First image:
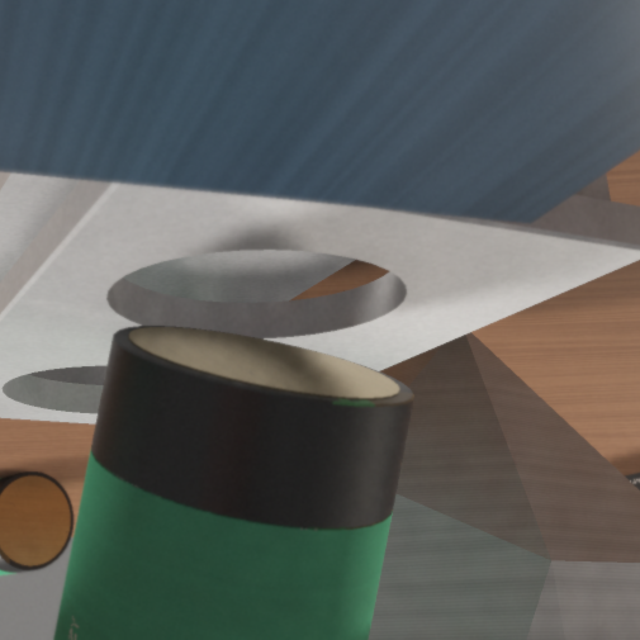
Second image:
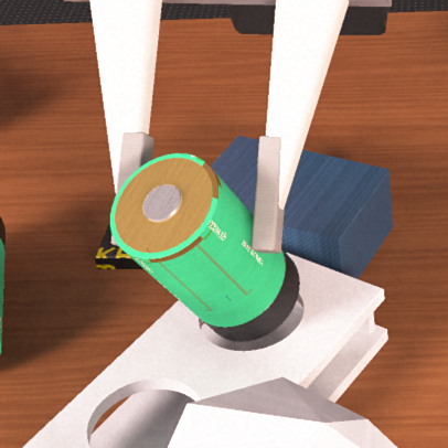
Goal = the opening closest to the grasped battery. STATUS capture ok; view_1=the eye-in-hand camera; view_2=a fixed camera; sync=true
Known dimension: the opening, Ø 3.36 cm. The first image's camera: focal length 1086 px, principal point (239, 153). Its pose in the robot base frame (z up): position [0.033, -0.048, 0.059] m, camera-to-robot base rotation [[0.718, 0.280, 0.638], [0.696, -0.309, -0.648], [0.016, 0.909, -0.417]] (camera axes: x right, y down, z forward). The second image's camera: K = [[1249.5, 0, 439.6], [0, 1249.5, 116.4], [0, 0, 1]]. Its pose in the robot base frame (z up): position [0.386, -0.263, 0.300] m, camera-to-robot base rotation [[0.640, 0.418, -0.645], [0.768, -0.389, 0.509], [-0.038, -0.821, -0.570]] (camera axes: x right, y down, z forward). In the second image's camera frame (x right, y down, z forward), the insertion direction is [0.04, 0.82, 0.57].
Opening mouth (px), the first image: (256, 299)
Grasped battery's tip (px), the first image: (263, 359)
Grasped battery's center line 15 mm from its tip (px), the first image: (237, 496)
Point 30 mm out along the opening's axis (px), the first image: (263, 586)
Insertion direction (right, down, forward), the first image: [-0.02, -0.91, 0.42]
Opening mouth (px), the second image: (251, 313)
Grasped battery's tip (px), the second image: (251, 293)
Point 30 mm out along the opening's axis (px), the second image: (239, 241)
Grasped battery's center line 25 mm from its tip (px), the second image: (218, 259)
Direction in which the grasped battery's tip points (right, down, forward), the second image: [0.28, 0.52, 0.81]
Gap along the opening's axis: 7.2 mm
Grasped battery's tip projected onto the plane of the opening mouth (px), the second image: (254, 309)
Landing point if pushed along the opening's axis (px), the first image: (262, 295)
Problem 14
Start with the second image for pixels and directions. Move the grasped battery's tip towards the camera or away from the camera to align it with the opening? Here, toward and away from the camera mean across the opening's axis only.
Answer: Towards
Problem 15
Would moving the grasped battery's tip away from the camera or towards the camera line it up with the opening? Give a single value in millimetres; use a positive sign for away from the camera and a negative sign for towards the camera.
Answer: -1.3
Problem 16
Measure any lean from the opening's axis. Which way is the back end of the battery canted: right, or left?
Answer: It's canted left.
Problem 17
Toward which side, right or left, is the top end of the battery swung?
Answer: left
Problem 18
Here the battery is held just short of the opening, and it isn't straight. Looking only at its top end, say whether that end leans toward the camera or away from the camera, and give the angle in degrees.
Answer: Toward the camera, 18.5°
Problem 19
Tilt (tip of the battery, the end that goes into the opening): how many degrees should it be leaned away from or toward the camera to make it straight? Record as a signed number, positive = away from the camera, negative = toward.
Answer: -18.5°
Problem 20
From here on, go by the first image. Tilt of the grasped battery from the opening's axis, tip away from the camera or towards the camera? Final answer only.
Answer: Towards
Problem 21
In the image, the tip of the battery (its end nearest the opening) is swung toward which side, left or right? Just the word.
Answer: right
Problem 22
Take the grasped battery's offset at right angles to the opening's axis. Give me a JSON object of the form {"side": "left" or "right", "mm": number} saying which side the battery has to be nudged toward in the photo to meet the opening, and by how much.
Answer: {"side": "left", "mm": 0.6}
